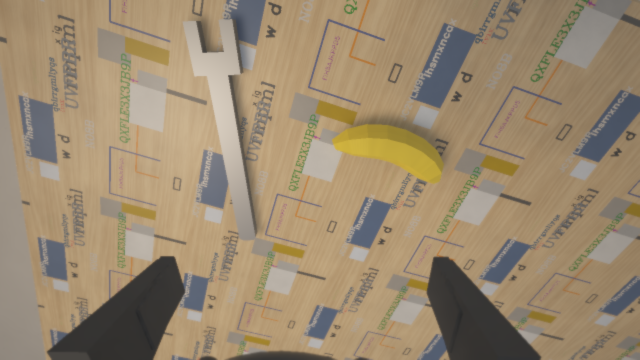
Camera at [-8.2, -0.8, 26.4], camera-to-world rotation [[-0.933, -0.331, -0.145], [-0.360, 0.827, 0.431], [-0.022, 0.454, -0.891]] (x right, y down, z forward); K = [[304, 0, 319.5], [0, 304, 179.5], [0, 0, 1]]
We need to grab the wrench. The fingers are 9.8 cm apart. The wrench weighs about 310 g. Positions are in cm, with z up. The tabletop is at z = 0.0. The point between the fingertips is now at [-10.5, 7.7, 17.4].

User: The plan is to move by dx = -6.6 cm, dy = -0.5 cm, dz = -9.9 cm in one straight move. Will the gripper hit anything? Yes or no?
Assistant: No
